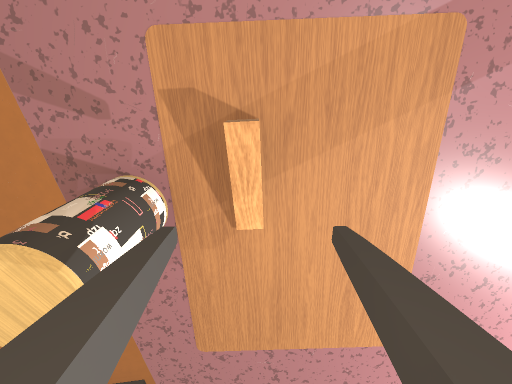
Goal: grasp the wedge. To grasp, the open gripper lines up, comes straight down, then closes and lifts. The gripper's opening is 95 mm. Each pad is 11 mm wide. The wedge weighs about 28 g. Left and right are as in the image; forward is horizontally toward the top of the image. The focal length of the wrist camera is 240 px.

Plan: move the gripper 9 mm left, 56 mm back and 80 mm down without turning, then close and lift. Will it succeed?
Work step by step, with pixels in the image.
Open fingertips: (198, 242) and (293, 242)
Their height above the table: 6 mm
Way in: clear.
Between the pads: nothing. They close 17 mm to the side of it.
Answer: No

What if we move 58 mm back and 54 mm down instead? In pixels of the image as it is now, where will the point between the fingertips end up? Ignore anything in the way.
(254, 260)

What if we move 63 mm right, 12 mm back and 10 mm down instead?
(348, 242)

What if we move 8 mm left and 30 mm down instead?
(243, 212)

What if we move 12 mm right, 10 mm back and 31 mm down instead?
(271, 224)

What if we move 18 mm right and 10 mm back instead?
(283, 247)

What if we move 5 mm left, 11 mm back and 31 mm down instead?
(248, 226)

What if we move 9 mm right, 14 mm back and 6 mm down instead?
(268, 247)

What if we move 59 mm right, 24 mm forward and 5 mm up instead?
(361, 199)
